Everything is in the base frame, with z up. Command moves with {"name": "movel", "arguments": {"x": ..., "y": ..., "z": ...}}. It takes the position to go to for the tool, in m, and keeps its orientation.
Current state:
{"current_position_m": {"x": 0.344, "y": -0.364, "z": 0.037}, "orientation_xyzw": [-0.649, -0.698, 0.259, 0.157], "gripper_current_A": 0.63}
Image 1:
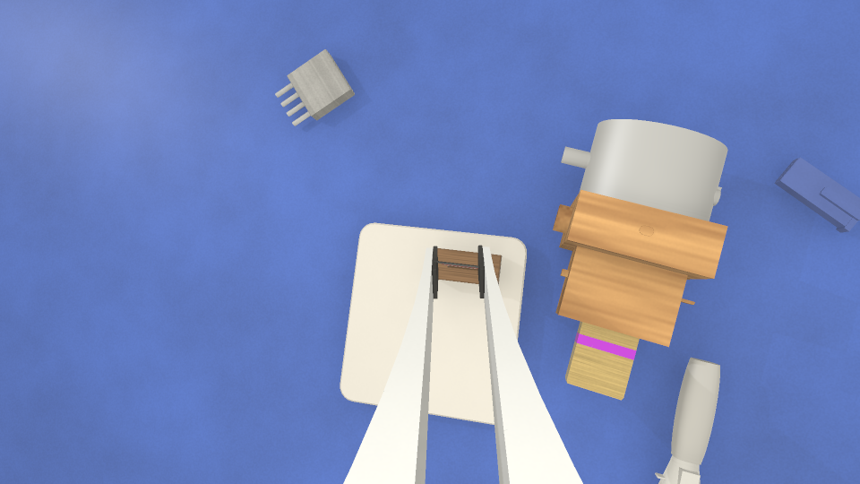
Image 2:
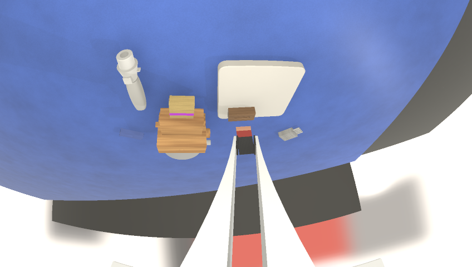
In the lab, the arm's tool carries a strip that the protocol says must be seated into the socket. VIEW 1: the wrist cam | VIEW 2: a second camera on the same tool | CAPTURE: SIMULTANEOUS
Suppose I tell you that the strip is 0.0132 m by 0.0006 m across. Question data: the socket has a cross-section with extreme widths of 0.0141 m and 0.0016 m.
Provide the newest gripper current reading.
0.63 A
